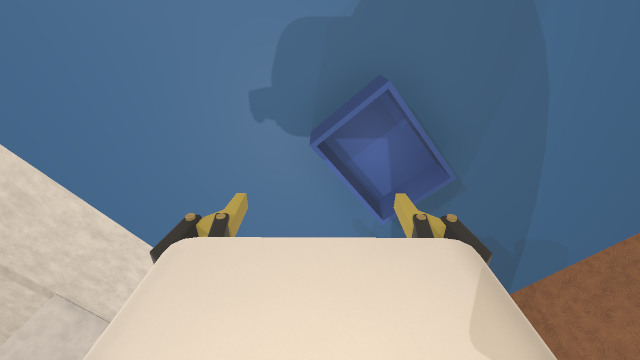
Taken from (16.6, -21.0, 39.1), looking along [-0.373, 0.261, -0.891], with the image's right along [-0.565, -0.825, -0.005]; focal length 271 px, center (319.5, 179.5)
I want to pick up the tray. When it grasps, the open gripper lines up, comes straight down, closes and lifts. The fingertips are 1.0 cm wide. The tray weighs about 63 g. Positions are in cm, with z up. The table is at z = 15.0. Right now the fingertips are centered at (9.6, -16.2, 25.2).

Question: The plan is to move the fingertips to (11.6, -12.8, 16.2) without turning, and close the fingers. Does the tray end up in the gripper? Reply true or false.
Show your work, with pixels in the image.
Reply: Open fingertips: (228, 150) and (326, 151)
Their height above the table: 1.2 cm
Way in: a finger hits the tray at (330, 168).
Answer: false
